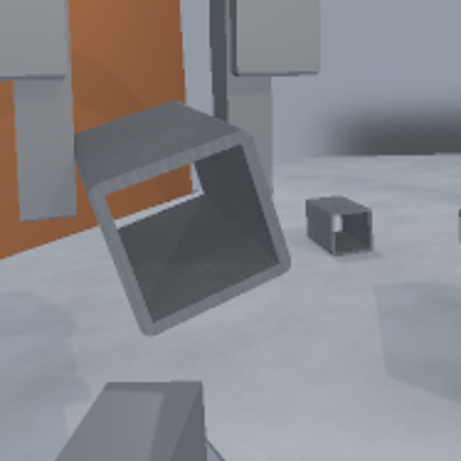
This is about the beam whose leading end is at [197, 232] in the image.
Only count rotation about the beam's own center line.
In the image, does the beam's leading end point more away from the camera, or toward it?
Toward
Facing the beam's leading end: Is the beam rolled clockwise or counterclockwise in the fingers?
Counterclockwise
